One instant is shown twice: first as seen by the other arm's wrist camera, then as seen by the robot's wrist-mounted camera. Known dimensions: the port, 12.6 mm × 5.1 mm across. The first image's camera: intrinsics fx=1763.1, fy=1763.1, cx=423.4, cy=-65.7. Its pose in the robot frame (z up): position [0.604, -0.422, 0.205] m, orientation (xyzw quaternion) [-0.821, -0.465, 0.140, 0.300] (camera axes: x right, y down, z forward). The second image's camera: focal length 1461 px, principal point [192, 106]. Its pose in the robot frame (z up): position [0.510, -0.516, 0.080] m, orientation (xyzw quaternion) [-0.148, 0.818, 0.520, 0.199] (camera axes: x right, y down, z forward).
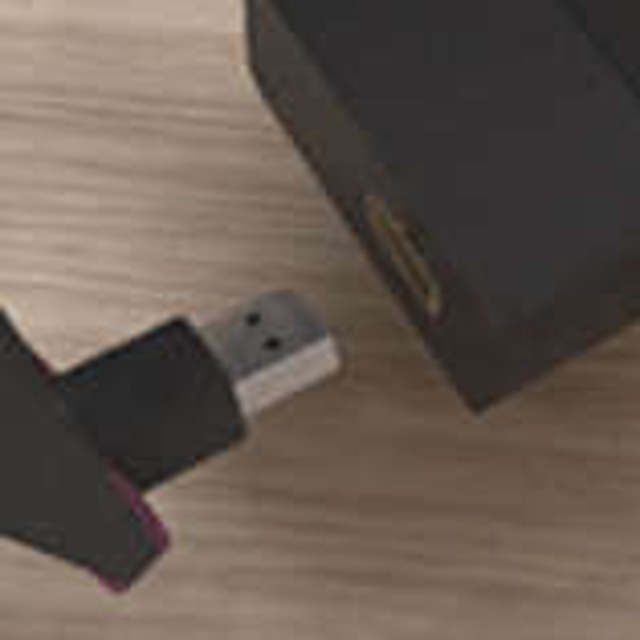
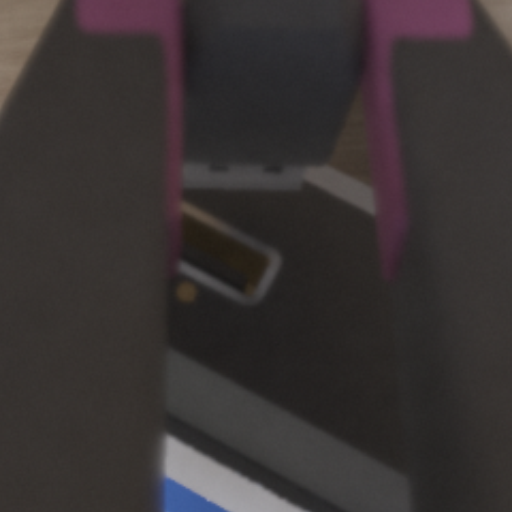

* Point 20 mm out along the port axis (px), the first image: [242, 338]
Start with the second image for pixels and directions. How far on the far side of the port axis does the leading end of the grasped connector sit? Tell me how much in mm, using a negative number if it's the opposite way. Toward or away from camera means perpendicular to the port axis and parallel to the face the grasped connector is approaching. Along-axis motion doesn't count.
5.3
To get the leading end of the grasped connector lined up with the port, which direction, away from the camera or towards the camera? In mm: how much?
5.3 mm towards
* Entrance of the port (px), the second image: [210, 251]
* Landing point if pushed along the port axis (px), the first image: [401, 277]
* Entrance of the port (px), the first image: [403, 253]
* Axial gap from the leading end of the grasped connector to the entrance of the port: 11.3 mm
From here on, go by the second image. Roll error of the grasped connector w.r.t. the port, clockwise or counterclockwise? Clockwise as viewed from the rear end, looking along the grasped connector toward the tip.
Counterclockwise
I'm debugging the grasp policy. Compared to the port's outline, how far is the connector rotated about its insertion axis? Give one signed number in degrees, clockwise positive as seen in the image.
-28°
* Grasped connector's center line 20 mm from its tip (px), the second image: [260, 87]
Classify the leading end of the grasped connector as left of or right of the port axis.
Right
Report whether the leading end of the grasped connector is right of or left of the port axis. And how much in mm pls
1.8 mm right
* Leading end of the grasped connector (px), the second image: [241, 168]
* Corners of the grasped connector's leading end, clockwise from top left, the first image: [287, 282], [333, 335], [342, 368], [296, 313]
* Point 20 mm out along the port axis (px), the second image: [220, 182]
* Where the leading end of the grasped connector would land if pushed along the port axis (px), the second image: [234, 208]
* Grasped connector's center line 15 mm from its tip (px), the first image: [190, 386]
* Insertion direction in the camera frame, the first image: [0.85, -0.39, 0.36]
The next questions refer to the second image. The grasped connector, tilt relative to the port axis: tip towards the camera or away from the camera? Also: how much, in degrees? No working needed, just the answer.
1° away
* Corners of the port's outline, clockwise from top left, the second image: [170, 204], [273, 258], [251, 298], [147, 243]
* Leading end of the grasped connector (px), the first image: [314, 324]
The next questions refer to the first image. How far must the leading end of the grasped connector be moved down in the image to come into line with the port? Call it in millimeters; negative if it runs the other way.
-2.3
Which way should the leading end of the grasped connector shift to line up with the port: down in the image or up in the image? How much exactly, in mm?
2.3 mm up
